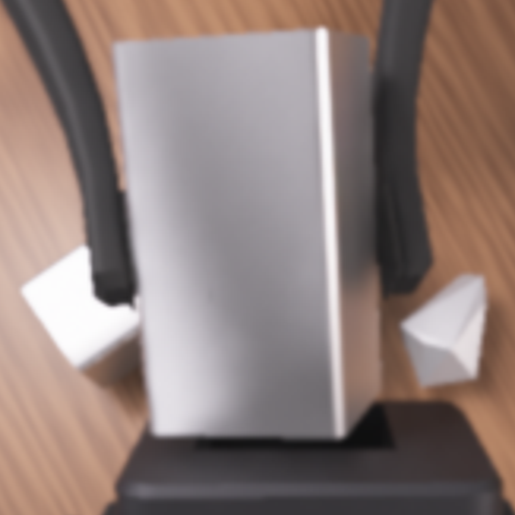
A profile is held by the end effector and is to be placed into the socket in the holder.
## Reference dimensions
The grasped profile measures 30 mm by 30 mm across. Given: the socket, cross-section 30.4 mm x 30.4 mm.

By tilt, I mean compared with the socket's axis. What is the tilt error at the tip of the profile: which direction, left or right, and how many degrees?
Right, 3°
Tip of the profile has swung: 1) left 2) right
2
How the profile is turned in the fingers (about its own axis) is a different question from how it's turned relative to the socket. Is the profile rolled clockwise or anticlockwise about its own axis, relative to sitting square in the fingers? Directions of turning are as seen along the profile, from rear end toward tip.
clockwise
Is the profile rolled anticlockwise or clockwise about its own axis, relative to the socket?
clockwise
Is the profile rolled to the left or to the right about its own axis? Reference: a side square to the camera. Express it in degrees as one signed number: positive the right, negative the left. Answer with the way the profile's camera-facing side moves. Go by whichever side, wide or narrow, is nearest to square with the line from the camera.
-17
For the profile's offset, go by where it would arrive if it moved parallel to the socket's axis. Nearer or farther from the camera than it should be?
nearer
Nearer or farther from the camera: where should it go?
farther
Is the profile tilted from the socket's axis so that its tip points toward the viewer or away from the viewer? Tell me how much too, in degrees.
1 degree away
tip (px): (271, 409)
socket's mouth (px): (295, 424)
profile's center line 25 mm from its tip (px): (260, 246)
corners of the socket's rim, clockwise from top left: (208, 403), (382, 402), (396, 449), (192, 450)
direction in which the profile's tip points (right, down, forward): [0.05, 0.94, 0.33]
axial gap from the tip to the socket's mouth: 3.7 mm
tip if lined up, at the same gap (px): (295, 402)
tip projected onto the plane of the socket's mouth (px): (271, 432)
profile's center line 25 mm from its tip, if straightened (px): (268, 246)
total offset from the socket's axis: 6.1 mm
